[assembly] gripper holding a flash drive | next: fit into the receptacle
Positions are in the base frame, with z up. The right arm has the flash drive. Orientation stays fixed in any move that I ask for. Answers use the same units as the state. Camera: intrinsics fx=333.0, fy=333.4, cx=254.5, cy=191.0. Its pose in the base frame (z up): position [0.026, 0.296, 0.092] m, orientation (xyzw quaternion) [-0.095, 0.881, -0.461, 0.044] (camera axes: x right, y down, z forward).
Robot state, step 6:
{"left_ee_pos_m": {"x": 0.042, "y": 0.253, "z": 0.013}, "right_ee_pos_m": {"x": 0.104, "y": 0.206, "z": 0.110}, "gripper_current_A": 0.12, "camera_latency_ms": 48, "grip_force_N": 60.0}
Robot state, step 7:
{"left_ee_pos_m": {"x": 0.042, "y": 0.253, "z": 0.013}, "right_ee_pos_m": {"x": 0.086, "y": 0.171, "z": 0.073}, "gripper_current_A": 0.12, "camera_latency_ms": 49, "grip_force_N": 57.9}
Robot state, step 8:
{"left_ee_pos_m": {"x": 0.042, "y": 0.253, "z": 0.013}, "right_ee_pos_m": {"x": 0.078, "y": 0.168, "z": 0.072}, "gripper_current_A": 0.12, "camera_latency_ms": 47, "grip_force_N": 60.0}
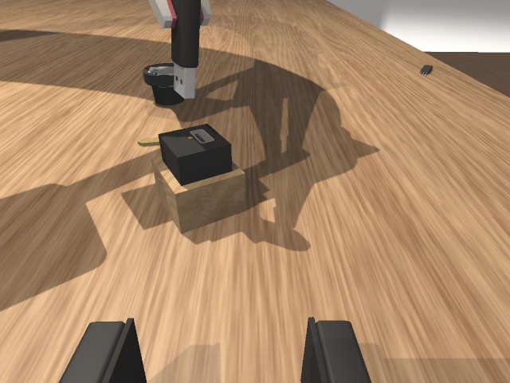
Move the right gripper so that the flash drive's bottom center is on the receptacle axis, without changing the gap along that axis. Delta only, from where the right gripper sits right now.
{"x": -0.005, "y": -0.002, "z": 0.000}
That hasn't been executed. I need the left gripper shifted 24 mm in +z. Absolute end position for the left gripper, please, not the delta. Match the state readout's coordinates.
{"x": 0.042, "y": 0.253, "z": 0.037}
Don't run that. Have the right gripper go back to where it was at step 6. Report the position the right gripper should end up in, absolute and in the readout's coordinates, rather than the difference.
{"x": 0.104, "y": 0.206, "z": 0.110}
